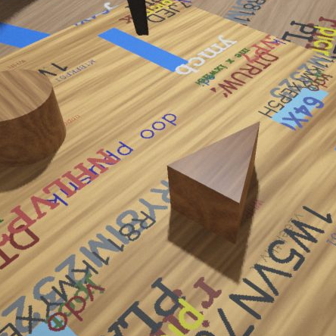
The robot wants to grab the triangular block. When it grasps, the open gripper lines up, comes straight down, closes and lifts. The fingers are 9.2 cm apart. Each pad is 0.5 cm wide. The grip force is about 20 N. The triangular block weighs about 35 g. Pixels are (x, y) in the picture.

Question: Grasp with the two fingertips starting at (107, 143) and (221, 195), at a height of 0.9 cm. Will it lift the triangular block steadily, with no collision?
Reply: No.
